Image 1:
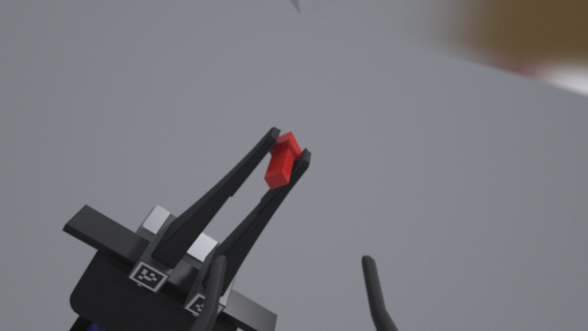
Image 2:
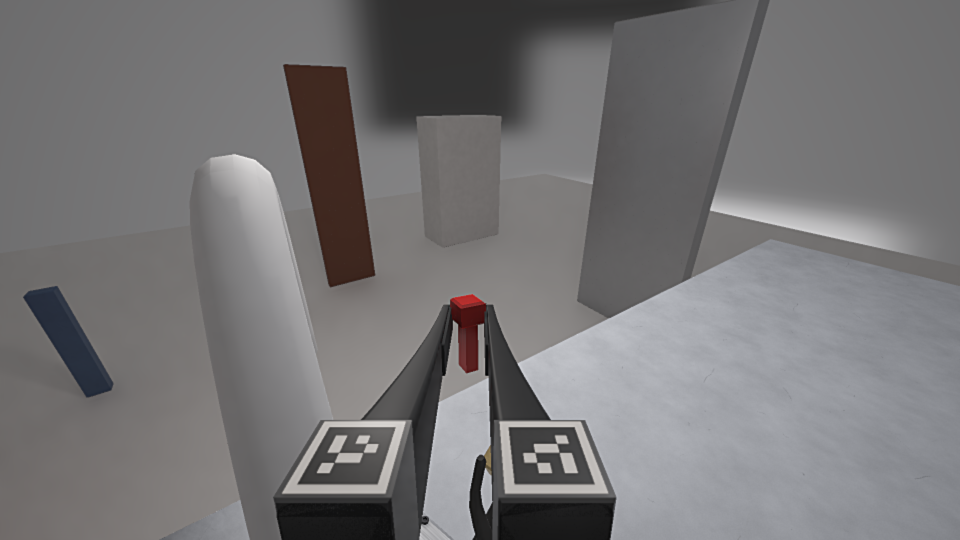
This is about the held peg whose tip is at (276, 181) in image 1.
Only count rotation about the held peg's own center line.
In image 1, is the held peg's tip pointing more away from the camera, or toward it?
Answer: Toward
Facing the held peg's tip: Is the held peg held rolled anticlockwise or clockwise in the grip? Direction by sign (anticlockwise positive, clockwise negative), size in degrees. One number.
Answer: -27.5
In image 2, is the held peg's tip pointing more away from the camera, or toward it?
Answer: Away
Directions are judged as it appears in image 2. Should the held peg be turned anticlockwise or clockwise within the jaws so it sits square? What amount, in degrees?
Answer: 27.5° clockwise
